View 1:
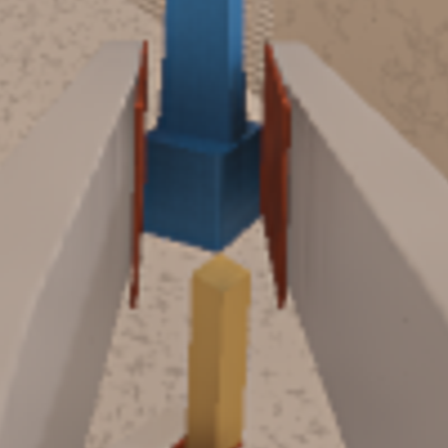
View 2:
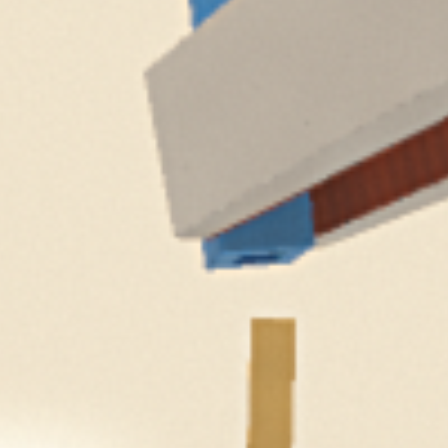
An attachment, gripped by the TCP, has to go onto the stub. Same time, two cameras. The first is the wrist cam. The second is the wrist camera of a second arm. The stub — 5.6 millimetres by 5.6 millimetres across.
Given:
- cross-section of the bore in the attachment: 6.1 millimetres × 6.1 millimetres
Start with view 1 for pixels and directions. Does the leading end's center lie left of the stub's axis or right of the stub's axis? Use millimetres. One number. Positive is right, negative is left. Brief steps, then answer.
Leading end at (201, 225), stub at (221, 272)
Gap along the axis ≈ 7.5 mm
Pushed straight on, it lands at (200, 271)
Its miss has a component of 21.6 px left
Scale that way ≈ 7.56 px/mm
Offset = 21.6 / 7.56 = 2.9 mm
=> -2.9
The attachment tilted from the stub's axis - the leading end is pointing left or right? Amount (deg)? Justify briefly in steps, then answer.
Leading end at (201, 225)
20 mm back along its center line: (203, 78)
If it were straight, that would be at (206, 93)
The difference has a component of 4.5 px left
At about 7.92 px/mm, that's 4.5 / 7.92 = 0.6 mm
Its tail end leans asin(0.6 / 20) = 2° that way, so its leading end points right
=> 2° right
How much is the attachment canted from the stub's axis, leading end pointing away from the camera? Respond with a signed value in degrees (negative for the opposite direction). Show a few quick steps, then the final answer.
If it were straight, the attachment would be seen about 52° from end-on
It's seen about 64° from end-on
Its tail end leans 64 - 52 = 12° farther from the camera, so its leading end points closer to the camera
=> -12
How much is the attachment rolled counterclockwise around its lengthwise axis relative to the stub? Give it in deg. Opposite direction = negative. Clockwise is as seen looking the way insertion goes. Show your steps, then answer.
Across its leading end, its midline runs from (162, 214) to (242, 236)
Matched to the stub, that would run from (168, 210) to (236, 240)
So it's rolled about 13° counterclockwise
=> 13
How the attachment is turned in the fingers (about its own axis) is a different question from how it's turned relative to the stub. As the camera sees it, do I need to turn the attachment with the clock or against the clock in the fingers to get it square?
against
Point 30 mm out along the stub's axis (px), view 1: (230, 76)
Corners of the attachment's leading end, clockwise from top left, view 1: (138, 233), (185, 197), (263, 217), (220, 255)
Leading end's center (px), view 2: (259, 259)
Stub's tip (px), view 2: (273, 318)
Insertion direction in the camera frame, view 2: [-0.03, 1.00, 0.02]
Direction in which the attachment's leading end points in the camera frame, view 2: [0.12, 0.99, -0.11]
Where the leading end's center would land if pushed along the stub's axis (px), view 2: (257, 318)
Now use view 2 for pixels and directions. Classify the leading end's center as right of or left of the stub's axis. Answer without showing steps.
Left
